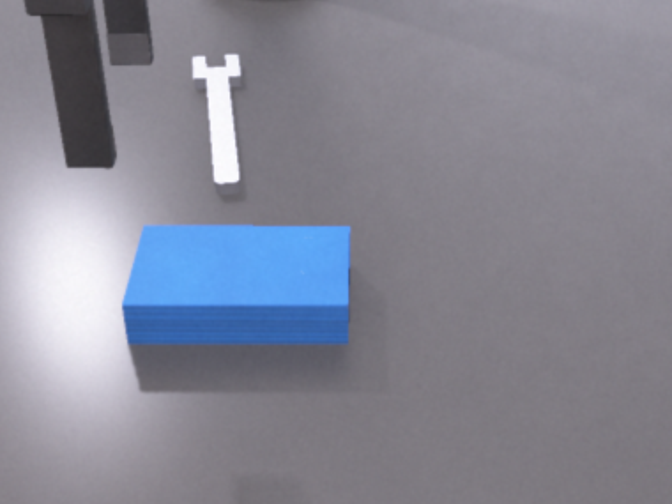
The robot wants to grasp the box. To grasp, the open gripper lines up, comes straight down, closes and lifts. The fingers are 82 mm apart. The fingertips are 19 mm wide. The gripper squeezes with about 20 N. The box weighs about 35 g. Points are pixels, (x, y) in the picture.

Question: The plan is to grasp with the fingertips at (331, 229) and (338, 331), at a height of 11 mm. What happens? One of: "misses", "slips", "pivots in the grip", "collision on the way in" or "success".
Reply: success
